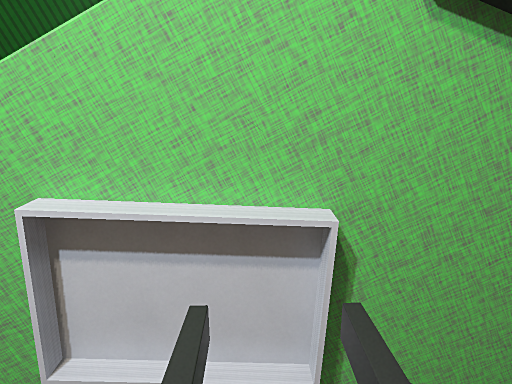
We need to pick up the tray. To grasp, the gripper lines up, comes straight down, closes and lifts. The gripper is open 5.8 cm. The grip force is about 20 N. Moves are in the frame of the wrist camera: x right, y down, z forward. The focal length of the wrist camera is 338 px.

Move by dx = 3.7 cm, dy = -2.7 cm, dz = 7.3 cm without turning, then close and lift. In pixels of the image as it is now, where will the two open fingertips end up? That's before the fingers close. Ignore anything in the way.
(281, 238) and (369, 237)

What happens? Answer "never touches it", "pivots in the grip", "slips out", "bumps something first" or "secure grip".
secure grip

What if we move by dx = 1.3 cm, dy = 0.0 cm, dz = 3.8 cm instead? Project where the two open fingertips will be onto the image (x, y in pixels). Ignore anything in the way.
(243, 296) and (348, 294)

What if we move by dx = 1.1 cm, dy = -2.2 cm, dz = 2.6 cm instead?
(238, 260) and (350, 258)

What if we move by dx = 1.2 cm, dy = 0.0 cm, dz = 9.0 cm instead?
(243, 273) and (325, 272)

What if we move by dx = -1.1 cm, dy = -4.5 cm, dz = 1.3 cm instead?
(189, 218) and (310, 216)

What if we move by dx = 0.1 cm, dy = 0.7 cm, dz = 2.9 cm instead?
(217, 315) and (328, 313)

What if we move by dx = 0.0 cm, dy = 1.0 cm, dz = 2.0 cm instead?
(214, 327) and (331, 325)

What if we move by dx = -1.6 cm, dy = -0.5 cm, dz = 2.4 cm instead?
(185, 294) and (298, 292)
